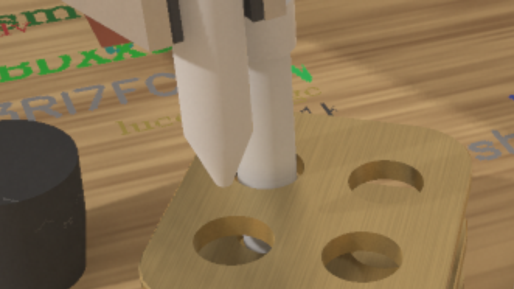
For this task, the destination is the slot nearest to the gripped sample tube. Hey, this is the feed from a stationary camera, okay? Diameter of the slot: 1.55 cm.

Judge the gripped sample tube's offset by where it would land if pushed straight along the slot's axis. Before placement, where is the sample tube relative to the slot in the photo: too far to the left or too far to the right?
It's too far to the left.

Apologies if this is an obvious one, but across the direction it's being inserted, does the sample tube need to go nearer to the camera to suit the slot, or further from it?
nearer

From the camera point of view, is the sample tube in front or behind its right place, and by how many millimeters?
Behind, 1.4 mm
